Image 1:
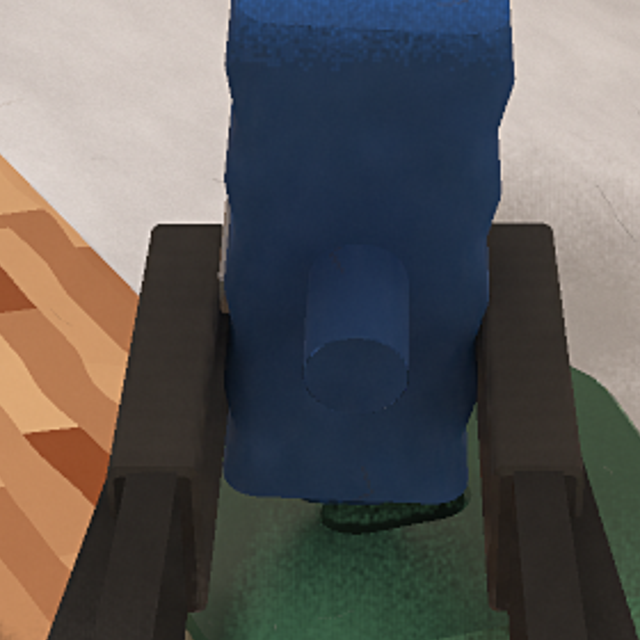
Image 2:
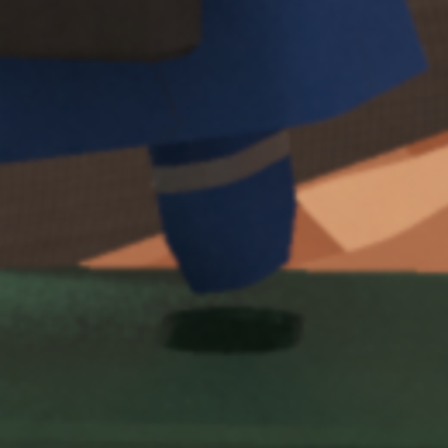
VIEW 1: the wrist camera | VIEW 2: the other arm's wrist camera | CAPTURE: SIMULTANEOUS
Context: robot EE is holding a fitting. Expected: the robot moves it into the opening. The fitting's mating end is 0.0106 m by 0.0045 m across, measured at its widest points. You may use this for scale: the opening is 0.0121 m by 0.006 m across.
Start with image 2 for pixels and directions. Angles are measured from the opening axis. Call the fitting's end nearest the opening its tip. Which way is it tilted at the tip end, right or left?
right
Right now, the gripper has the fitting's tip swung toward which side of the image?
Right
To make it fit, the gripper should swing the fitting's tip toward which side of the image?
Left
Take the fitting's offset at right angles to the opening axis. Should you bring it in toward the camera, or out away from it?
In toward the camera
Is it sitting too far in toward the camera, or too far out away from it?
Too far out away from it
